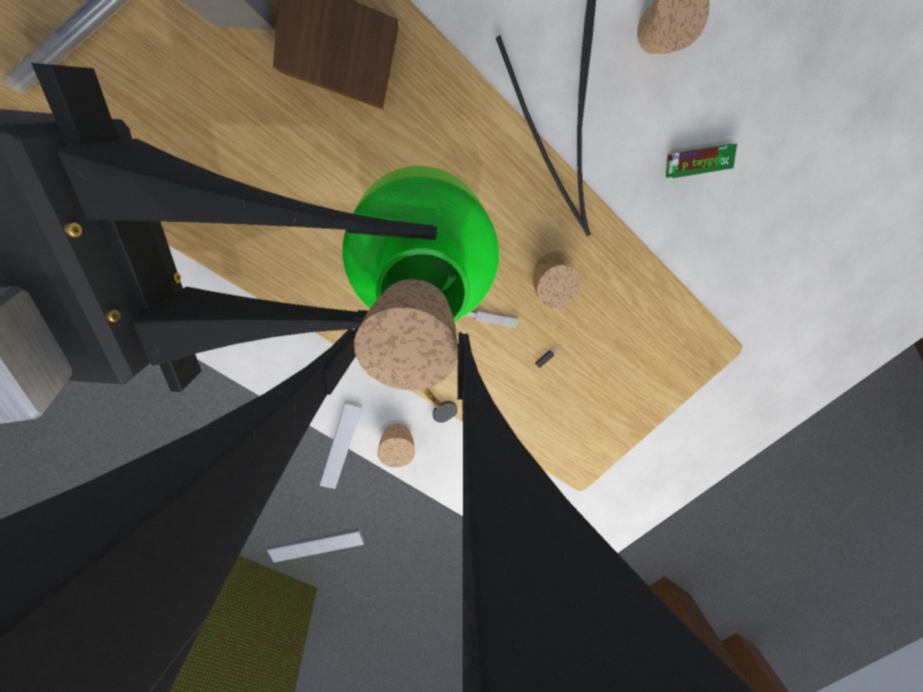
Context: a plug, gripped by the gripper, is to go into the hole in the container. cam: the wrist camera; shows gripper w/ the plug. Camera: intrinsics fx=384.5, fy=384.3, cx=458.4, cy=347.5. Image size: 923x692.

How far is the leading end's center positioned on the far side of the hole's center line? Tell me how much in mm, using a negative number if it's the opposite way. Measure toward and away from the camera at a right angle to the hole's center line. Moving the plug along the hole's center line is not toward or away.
4.8
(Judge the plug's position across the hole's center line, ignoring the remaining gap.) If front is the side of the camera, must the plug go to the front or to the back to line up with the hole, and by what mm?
To the front, 4.8 mm.
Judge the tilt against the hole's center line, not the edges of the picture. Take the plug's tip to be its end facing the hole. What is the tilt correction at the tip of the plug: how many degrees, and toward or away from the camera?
4° away from the camera
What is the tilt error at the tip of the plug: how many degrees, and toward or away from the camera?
4° toward the camera
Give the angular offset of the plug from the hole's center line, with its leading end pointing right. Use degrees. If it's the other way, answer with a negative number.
6
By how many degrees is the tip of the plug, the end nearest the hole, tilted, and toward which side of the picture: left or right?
6° to the right
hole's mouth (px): (423, 294)
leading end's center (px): (414, 310)
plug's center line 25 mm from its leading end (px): (406, 349)
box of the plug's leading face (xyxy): [379, 279, 449, 338]
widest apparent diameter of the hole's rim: 84 px
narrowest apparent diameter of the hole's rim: 76 px
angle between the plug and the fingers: 16°
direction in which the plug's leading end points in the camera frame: [0.01, -0.60, 0.80]
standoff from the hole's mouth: 4.6 mm
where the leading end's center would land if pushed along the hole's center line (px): (414, 305)
